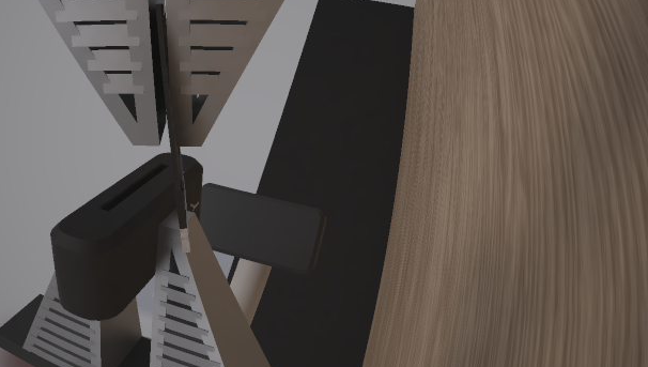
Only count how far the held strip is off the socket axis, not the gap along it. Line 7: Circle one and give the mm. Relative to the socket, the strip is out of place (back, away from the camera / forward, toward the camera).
Forward, toward the camera, 16.7 mm

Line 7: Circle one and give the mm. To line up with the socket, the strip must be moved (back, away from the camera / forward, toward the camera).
Back, away from the camera, 16.7 mm

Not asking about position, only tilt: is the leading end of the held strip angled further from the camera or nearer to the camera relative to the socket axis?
Nearer

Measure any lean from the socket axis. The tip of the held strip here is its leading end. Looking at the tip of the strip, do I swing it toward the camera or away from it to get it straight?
Away

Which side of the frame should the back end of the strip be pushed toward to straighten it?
Right

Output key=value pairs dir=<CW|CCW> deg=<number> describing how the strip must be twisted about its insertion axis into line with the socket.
dir=CW deg=27

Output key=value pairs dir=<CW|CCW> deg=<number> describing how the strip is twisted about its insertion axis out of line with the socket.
dir=CCW deg=27

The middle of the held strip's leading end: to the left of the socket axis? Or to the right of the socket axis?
Right

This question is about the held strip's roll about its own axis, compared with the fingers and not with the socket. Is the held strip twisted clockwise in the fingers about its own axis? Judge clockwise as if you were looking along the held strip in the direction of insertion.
No

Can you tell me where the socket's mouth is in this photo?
(138, 183)

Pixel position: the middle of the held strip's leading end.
(184, 215)

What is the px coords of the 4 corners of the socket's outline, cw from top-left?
(100, 207), (162, 162), (169, 164), (108, 210)

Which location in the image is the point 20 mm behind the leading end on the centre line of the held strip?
(170, 100)

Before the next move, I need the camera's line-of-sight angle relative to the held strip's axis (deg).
63

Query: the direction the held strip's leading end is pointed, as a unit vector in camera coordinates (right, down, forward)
[0.06, 0.95, 0.30]

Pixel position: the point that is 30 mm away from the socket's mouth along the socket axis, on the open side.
(142, 35)

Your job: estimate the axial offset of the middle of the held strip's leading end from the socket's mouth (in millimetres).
2.3

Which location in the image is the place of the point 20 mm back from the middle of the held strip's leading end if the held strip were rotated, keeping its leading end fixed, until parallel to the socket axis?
(190, 100)

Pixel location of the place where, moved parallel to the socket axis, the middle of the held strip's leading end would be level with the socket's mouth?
(183, 226)

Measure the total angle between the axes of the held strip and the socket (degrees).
9
